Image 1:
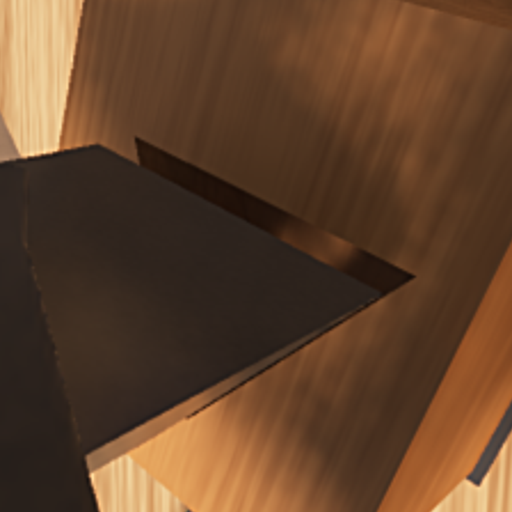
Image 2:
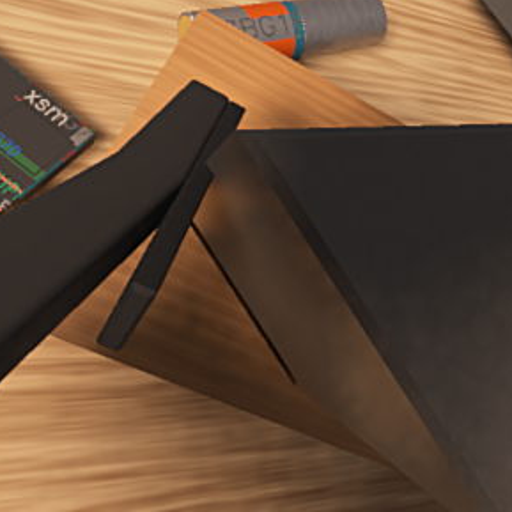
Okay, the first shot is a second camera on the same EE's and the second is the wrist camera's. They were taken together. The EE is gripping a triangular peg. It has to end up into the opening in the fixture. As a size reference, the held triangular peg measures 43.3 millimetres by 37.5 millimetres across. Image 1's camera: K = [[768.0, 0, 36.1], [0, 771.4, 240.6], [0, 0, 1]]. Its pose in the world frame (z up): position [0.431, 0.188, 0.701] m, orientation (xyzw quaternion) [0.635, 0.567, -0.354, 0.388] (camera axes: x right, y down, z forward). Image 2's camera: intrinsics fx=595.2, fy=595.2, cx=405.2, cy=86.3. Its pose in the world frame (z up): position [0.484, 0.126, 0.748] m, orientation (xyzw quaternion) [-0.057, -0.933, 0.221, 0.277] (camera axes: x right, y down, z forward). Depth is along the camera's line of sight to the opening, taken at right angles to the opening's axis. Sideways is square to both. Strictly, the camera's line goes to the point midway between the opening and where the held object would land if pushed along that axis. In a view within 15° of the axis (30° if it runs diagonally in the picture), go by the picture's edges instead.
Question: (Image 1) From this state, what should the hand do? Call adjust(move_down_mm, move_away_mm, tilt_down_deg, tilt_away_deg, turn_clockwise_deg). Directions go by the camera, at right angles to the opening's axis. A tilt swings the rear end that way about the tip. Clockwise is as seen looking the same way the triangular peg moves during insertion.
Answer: adjust(0.0, 0.0, 0, 0, 0)
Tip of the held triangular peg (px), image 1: (200, 291)
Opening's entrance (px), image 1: (230, 279)
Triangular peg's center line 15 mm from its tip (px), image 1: (122, 323)
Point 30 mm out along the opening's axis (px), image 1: (71, 344)
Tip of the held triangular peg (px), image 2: (296, 252)
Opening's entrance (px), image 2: (287, 252)
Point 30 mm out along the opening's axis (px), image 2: (333, 252)
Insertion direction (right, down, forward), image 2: [-0.41, 0.24, 0.88]
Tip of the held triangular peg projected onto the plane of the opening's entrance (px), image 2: (287, 252)
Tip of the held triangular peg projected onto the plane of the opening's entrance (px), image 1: (230, 279)
